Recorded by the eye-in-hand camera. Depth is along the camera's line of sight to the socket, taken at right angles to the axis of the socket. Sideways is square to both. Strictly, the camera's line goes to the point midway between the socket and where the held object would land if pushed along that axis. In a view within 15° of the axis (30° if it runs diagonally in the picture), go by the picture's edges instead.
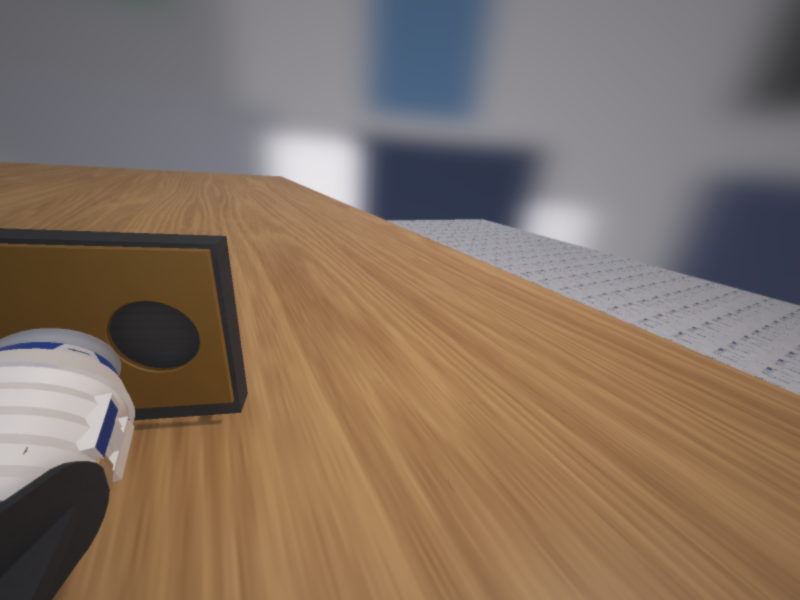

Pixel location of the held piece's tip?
(59, 363)
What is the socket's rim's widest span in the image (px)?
95
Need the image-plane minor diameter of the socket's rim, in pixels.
68
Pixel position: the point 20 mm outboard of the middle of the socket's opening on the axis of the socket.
(126, 366)
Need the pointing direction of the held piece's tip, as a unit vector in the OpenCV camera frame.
[-0.39, -0.58, 0.71]
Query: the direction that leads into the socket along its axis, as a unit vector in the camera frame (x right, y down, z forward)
[-0.19, -0.41, 0.89]
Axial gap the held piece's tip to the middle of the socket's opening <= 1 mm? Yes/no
no
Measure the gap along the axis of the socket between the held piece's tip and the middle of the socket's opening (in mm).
33.8
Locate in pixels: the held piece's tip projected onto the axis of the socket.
(102, 392)
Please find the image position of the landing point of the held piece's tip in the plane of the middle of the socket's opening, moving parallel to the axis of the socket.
(123, 314)
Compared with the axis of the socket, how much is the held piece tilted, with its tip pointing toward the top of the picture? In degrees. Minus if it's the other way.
18
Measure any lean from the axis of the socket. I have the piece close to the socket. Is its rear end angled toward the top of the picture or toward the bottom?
Bottom
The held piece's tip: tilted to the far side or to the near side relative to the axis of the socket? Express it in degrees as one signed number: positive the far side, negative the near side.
1
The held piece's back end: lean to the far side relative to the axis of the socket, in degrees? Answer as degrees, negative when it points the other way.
-1
